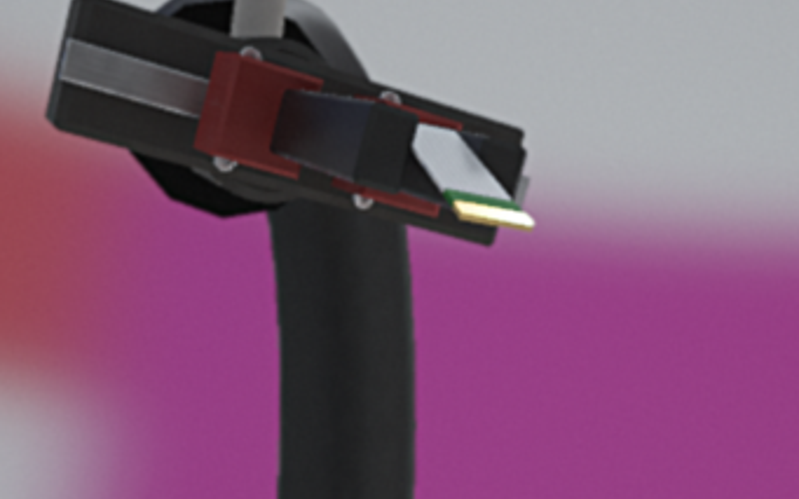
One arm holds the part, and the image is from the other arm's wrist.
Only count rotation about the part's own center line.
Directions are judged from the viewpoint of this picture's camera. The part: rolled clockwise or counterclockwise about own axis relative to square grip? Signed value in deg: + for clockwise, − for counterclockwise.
-5

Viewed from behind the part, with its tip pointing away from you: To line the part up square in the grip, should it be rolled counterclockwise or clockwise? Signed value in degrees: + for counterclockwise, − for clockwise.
5

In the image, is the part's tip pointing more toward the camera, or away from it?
Toward
